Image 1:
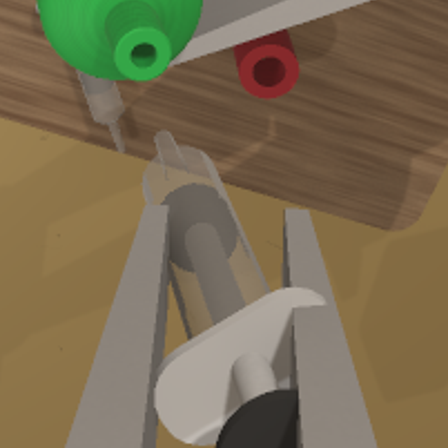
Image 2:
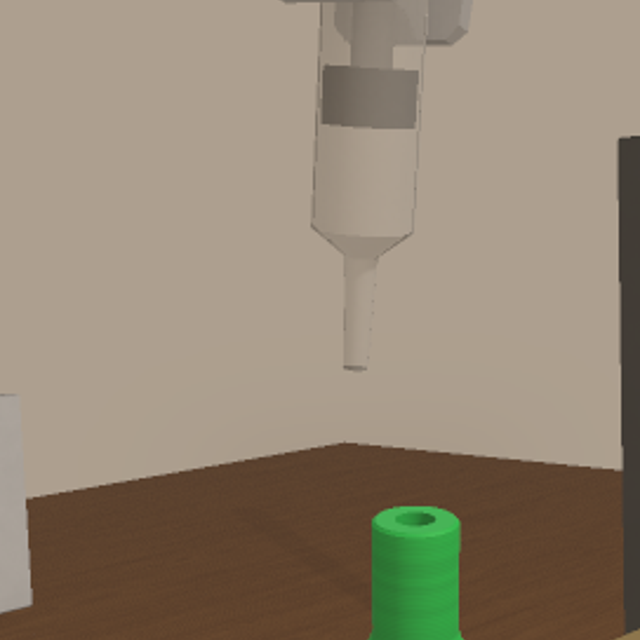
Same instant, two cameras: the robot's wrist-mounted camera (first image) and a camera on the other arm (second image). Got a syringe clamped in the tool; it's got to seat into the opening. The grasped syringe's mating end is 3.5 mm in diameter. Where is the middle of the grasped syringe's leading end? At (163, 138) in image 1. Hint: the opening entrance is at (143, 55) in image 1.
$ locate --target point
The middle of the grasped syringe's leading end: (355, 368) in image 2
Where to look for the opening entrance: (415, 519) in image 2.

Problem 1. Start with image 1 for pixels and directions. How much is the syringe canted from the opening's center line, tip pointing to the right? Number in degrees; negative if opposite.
0
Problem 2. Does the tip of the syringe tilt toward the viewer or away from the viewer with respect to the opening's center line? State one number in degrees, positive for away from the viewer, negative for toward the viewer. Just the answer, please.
4
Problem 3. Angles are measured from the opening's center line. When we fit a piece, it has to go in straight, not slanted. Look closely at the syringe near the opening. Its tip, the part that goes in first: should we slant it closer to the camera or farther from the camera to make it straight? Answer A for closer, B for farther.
A
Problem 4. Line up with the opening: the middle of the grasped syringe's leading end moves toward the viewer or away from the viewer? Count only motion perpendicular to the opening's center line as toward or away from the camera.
Toward
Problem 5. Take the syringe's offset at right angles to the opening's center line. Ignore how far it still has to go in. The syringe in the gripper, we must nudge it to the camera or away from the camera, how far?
To the camera, 6.7 mm.
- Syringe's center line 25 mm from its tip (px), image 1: (191, 211)
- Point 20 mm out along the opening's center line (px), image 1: (164, 106)
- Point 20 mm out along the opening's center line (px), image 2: (415, 345)
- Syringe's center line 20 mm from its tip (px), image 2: (364, 187)
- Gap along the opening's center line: 17.0 mm
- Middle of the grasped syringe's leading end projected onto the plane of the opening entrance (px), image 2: (357, 512)
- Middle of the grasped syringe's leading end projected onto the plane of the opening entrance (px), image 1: (146, 92)
